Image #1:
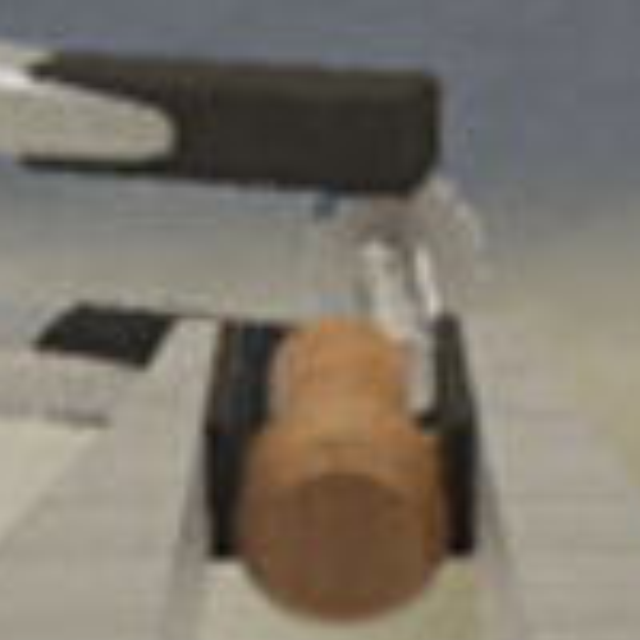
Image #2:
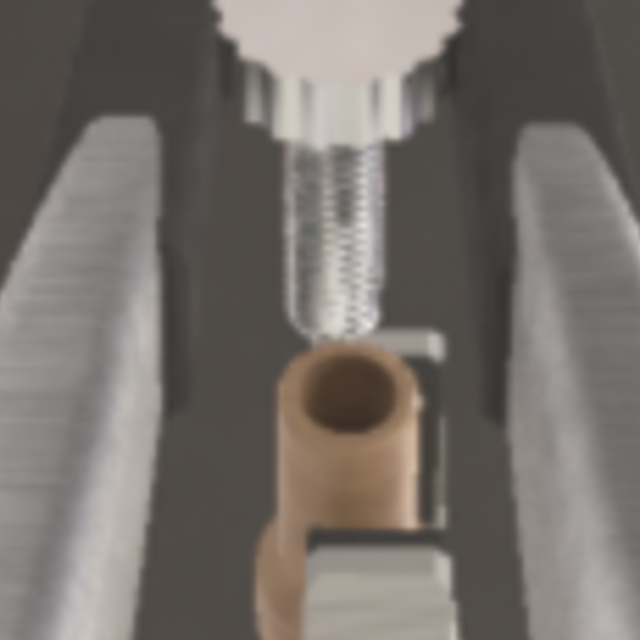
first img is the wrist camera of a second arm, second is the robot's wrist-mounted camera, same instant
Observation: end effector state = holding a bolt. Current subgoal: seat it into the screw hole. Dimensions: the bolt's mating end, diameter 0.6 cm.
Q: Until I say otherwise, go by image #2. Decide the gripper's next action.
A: Shift the bolt 1.0 mm right and 4.3 mm towards the camera. Then slide it straight in.
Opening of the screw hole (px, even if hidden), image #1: [339, 377]
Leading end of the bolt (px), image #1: [403, 373]
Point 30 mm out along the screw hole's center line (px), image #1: [338, 234]
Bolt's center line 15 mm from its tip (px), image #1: [396, 297]
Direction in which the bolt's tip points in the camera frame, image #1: [-0.01, 0.39, -0.92]
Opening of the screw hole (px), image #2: [348, 393]
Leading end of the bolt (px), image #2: [333, 307]
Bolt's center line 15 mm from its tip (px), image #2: [335, 138]
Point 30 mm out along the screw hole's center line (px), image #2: [355, 37]
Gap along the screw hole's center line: 2.9 mm
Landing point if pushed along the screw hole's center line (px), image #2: [333, 338]
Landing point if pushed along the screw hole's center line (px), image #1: [405, 390]
